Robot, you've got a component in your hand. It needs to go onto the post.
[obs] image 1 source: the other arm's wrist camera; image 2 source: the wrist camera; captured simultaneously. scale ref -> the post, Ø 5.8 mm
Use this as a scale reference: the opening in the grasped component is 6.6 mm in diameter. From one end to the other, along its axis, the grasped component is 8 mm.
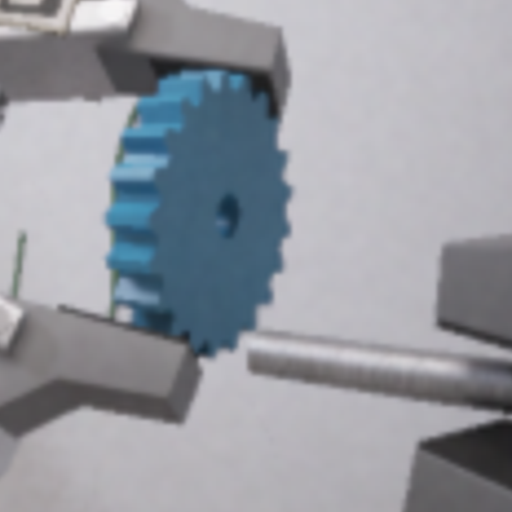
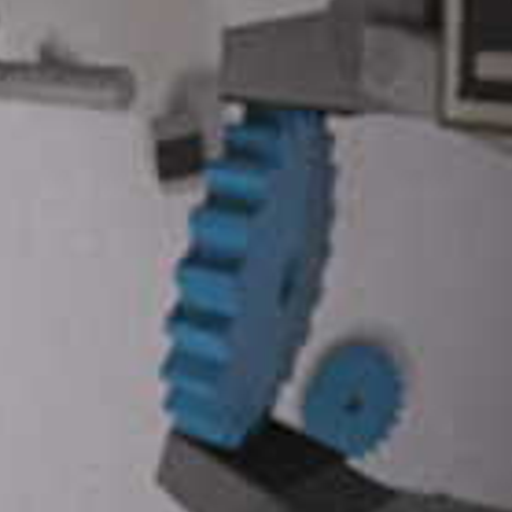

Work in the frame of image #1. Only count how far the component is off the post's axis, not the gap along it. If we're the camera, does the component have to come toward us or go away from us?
toward us
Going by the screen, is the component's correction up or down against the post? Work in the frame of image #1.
The correction is down on the screen.
